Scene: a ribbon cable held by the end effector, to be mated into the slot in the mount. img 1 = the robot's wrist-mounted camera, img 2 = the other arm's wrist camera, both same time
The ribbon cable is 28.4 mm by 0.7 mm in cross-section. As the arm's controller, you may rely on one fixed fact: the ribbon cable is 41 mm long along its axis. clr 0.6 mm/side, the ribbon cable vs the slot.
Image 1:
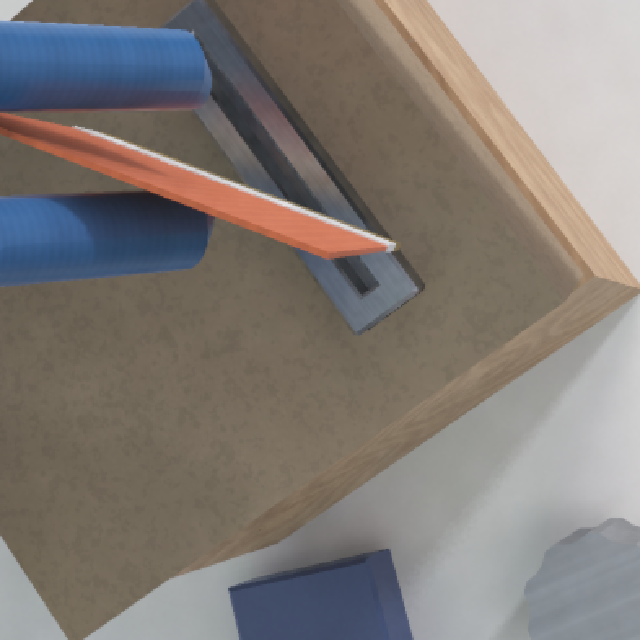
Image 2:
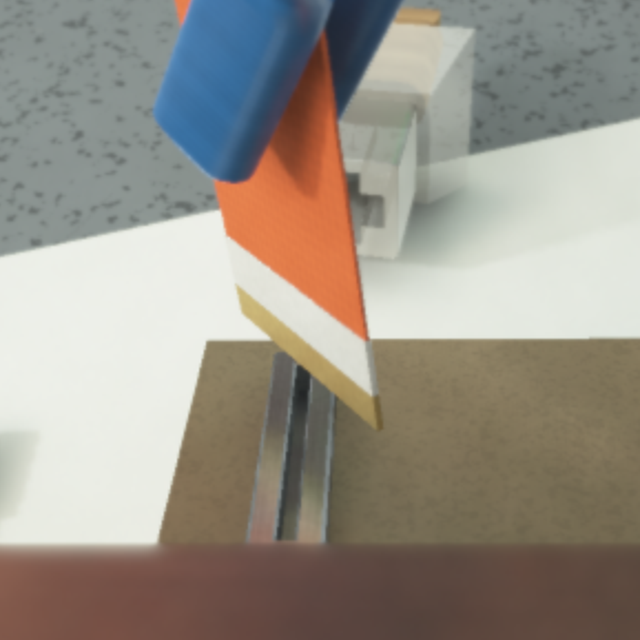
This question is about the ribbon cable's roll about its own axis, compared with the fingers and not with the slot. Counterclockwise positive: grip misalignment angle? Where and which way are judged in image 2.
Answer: -21°

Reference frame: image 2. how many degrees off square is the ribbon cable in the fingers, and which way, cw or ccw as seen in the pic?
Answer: 21° cw

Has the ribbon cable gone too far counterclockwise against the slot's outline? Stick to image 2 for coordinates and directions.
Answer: Yes

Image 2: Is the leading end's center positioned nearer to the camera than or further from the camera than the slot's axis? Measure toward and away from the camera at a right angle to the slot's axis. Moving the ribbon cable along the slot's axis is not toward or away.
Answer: further

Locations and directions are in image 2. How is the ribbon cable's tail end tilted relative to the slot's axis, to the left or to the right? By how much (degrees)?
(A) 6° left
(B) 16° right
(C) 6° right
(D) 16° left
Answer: A

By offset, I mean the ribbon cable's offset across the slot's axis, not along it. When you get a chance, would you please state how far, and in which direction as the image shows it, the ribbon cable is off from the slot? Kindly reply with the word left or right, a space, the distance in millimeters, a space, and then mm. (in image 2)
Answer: right 1.5 mm

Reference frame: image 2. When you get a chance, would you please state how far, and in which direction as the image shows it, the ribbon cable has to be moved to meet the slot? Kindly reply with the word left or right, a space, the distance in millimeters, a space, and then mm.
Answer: left 1.5 mm
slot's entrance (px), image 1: x=275, y=163
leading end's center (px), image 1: x=249, y=190
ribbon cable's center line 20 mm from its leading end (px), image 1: x=194, y=183
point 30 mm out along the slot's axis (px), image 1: x=166, y=172
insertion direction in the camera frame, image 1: [0.33, -0.03, 0.95]
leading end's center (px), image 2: x=306, y=365
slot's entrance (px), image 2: x=295, y=441
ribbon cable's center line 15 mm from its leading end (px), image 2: x=282, y=236
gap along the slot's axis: 8.5 mm
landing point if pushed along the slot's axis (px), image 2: x=309, y=431
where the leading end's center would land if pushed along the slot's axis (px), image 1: x=275, y=186
